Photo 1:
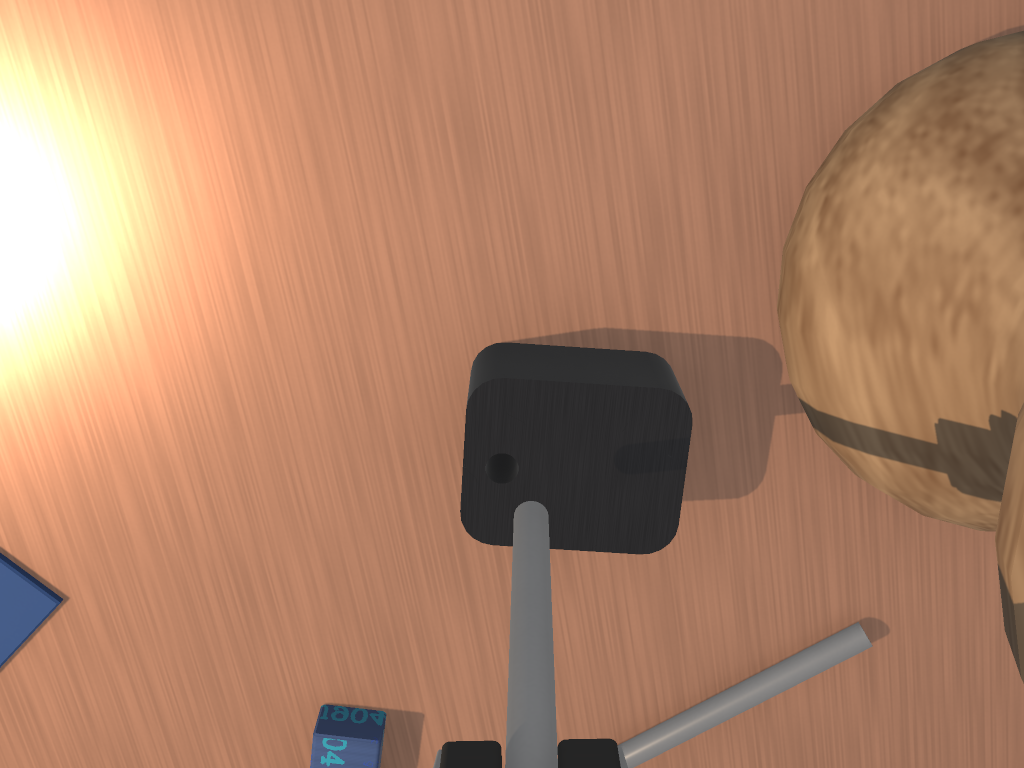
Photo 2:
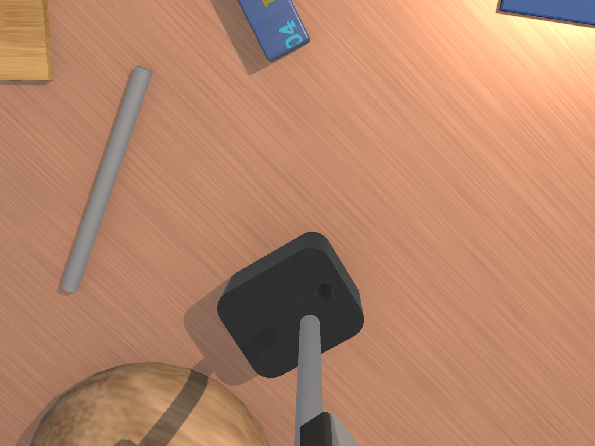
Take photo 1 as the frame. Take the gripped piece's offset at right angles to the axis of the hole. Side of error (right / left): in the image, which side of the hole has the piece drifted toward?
Right

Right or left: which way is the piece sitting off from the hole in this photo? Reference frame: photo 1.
right
